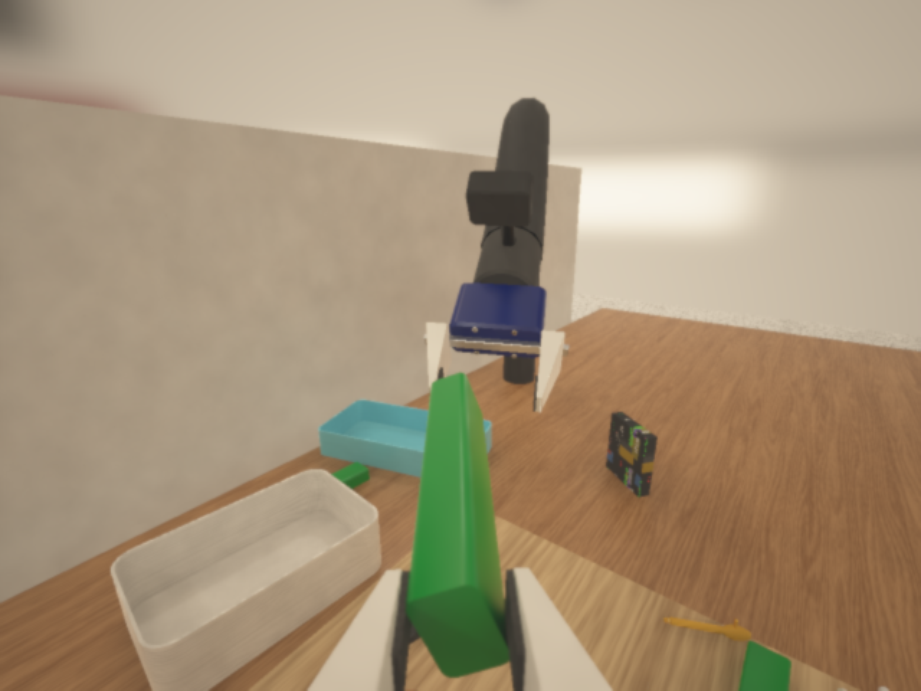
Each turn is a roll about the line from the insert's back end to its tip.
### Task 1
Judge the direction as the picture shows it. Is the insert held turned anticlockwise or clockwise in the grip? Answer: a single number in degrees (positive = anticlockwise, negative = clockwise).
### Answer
+21
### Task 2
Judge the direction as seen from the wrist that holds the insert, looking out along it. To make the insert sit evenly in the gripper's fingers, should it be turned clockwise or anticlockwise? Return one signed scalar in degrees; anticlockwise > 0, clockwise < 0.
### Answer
-21
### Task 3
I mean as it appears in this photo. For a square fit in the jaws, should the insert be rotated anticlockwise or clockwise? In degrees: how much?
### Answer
21° clockwise
